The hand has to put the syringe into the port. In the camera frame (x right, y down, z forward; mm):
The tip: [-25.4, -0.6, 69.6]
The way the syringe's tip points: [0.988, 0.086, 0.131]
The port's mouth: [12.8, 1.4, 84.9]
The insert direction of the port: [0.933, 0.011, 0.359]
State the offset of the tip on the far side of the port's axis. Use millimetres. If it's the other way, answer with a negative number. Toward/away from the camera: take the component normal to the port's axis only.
-1
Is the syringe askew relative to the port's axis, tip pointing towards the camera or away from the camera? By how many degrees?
13.5° towards
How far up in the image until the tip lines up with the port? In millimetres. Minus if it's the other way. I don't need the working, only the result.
-2
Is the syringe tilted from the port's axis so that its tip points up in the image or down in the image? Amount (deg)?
4.4° down
